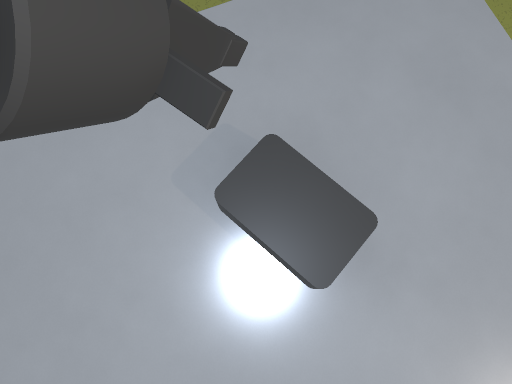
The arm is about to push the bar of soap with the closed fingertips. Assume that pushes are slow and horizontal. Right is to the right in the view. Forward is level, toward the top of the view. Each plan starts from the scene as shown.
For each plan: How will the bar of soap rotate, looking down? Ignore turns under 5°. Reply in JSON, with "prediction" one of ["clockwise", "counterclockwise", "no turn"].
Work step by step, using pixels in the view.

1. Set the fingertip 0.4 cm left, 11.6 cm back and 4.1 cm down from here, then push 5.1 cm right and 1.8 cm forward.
Center of mass: (293, 211)
Path: (224, 270) to (313, 237)
Looking along the push, its line passes 1.8 cm right of the center of mass.
Pushing on the right turns it counterclockwise.
Answer: {"prediction": "counterclockwise"}

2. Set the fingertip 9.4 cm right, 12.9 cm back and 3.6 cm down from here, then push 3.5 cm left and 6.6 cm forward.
Center of mass: (293, 211)
Path: (402, 294) to (331, 179)
Looking along the push, its line passes 3.0 cm right of the center of mass.
Pushing on the right turns it counterclockwise.
Answer: {"prediction": "counterclockwise"}

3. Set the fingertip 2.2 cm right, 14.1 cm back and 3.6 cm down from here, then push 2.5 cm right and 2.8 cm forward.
Center of mass: (293, 211)
Path: (270, 319) to (314, 265)
Looking along the push, its line passes 2.8 cm right of the center of mass.
Pushing on the right turns it counterclockwise.
Answer: {"prediction": "counterclockwise"}

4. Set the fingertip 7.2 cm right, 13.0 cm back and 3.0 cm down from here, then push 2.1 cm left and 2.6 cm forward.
Center of mass: (293, 211)
Path: (366, 297) to (324, 248)
Looking along the push, its line passes 0.1 cm left of the center of mass.
That leaves almost no lever to turn it.
Answer: {"prediction": "no turn"}
